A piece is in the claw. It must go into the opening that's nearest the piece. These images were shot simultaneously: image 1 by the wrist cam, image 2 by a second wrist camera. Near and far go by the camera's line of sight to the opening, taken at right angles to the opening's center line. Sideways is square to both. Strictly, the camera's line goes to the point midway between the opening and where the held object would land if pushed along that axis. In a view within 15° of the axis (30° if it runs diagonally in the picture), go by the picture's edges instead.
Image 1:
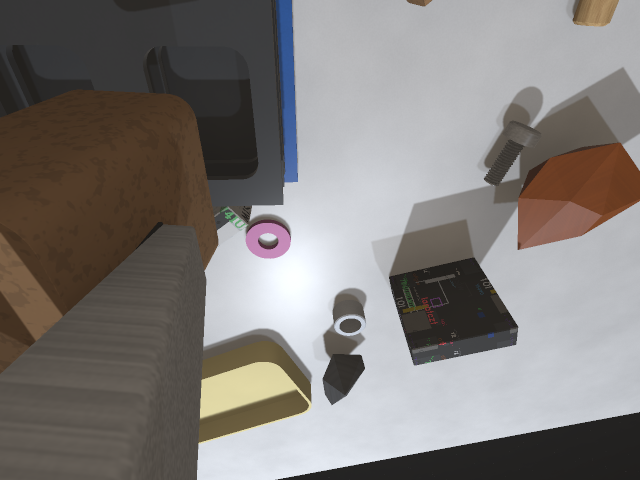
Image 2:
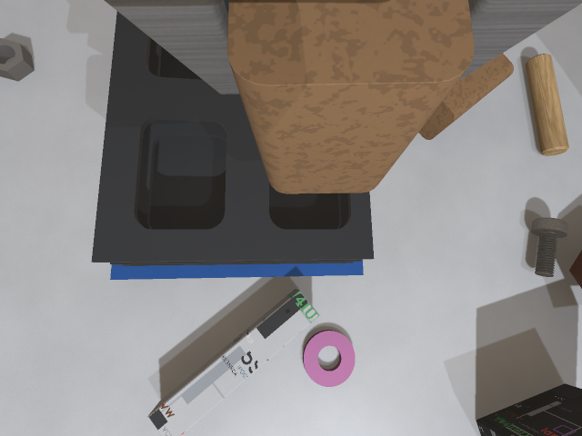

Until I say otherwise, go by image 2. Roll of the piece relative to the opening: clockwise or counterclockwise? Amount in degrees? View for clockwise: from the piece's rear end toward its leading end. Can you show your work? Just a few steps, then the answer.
Across its leading end, its midline runs from (268, 119) to (377, 117)
Matched to the opening, that would run from (268, 119) to (377, 116)
So it's rolled about 1° clockwise
=> clockwise, 1°
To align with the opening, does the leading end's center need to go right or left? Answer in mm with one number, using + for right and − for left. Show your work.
Leading end at (322, 118), opening at (309, 173)
Gap along the axis ≈ 55.9 mm
Pushed straight in, it lands at (299, 173)
Its miss has a component of 9.3 px left
Scale that way ≈ 2.04 px/mm
Offset = 9.3 / 2.04 = 4.6 mm
=> 4.6
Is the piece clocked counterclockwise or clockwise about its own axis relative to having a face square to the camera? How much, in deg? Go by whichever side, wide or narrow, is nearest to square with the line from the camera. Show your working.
Across its leading end, its midline runs from (268, 119) to (377, 117)
Square to the camera, that would run from (269, 112) to (377, 124)
So it's rolled about 8° counterclockwise
=> counterclockwise, 8°
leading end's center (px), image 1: (149, 182)
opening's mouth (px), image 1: (205, 120)
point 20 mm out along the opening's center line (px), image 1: (194, 137)
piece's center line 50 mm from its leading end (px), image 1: (16, 309)
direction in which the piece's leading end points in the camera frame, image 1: [0.07, -0.58, 0.81]
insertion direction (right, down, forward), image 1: [-0.07, -0.59, 0.81]
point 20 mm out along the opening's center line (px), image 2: (317, 159)
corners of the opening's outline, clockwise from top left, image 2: (268, 120), (346, 123), (352, 229), (269, 229)
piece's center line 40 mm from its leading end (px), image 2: (334, 21)
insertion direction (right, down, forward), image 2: [-0.13, 0.20, 0.97]
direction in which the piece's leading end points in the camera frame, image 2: [0.01, 0.20, 0.98]
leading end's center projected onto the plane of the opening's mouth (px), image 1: (193, 120)
